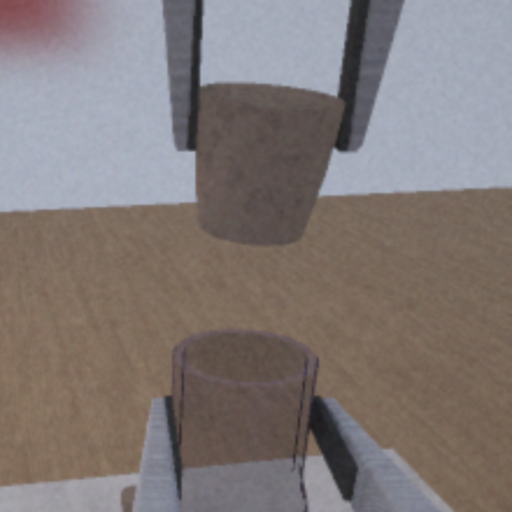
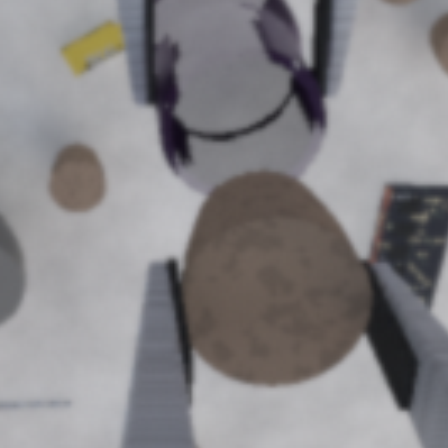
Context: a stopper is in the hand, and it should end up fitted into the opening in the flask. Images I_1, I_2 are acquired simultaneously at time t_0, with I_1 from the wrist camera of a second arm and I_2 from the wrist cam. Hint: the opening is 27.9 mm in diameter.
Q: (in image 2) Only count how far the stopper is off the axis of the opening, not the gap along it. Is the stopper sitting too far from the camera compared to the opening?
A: Yes

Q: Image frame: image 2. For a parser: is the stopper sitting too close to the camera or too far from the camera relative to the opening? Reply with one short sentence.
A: It is too far from the camera.

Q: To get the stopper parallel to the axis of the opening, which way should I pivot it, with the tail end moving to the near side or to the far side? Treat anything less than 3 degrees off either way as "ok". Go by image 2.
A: Far side

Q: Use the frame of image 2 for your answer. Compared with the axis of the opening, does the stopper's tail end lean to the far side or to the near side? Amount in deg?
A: Near side, 6.0 degrees

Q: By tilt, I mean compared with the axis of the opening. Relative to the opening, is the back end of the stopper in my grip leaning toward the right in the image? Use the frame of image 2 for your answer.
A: No

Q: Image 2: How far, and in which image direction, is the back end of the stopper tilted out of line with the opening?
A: 2.1° to the left
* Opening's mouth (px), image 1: (244, 355)
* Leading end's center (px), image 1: (249, 227)
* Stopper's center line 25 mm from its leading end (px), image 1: (269, 106)
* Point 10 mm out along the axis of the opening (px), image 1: (248, 313)
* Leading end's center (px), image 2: (260, 232)
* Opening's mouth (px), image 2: (242, 127)
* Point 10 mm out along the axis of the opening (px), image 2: (249, 148)
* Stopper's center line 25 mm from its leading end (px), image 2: (273, 298)
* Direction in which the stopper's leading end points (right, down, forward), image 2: [0.05, -0.42, 0.90]
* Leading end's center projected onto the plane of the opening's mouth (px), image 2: (240, 166)
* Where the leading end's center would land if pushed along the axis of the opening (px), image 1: (239, 341)
